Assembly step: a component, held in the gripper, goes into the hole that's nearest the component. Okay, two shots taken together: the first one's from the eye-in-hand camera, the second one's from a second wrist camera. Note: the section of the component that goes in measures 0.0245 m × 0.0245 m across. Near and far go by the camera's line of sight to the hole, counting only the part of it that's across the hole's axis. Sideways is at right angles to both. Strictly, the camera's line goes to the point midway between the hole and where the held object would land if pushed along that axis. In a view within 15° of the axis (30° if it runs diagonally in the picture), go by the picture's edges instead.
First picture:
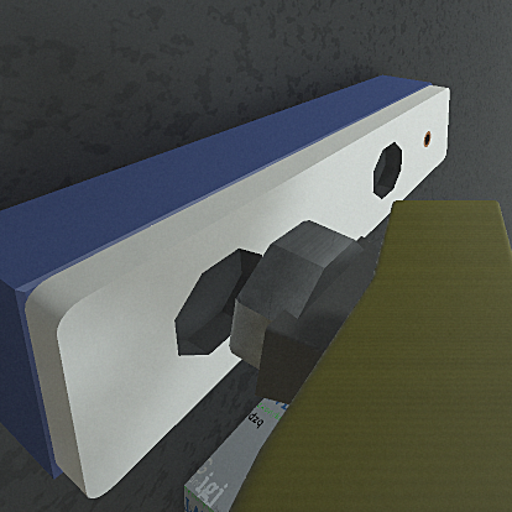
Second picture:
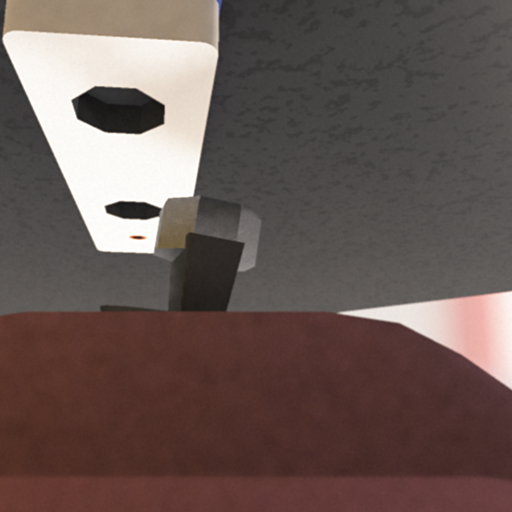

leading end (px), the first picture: (279, 282)
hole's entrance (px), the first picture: (224, 300)
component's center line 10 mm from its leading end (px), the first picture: (319, 302)
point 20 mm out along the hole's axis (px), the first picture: (278, 328)
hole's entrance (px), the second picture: (119, 112)
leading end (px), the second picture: (210, 211)
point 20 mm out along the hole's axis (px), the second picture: (116, 179)
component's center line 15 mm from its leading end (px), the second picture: (201, 268)
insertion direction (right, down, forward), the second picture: [0.02, -0.98, 0.19]
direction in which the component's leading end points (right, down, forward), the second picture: [0.15, -0.98, 0.12]
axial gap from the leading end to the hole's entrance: 31.0 mm
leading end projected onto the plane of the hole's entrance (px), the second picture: (212, 100)
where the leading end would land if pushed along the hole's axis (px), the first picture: (184, 237)
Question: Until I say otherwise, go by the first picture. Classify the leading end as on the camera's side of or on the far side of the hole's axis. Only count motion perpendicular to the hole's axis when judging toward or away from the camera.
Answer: camera's side
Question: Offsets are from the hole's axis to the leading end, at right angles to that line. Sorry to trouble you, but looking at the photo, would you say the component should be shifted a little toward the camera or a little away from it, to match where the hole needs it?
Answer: away
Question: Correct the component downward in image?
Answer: Yes
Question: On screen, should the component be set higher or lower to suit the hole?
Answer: lower
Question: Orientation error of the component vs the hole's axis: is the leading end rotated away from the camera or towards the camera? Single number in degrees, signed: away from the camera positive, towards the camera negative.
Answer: -8
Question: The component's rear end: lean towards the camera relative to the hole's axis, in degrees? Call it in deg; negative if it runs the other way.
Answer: -8
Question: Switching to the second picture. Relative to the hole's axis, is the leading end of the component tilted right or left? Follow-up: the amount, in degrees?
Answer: 7° right
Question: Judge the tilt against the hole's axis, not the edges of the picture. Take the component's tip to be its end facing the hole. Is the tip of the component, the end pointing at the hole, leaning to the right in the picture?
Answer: Yes
